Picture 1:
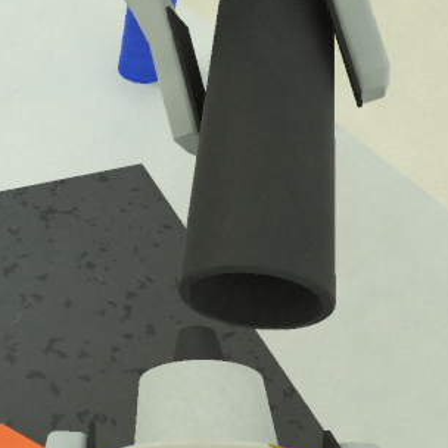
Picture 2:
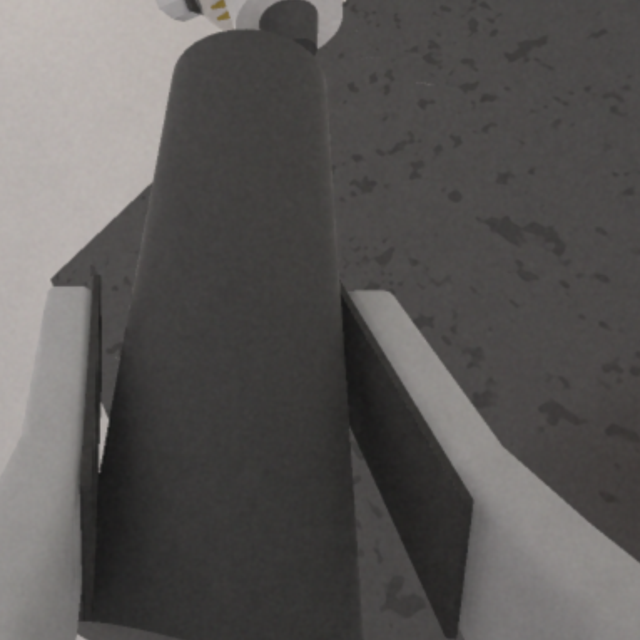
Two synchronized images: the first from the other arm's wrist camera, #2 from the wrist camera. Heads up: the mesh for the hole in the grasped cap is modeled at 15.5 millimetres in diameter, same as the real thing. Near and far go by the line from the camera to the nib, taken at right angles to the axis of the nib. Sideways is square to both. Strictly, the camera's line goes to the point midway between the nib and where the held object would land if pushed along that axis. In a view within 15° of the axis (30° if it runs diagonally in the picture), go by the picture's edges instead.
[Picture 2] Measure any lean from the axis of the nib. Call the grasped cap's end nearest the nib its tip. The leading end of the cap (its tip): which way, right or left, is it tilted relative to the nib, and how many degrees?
Right, 10°
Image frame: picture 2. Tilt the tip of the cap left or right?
Left
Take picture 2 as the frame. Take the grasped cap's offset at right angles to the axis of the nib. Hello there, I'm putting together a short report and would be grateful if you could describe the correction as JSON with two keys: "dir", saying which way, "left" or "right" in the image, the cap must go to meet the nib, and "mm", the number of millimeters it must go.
{"dir": "right", "mm": 6.8}
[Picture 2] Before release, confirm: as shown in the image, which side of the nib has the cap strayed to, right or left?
Left
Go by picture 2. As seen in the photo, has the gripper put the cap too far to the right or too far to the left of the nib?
It has put it too far to the left.
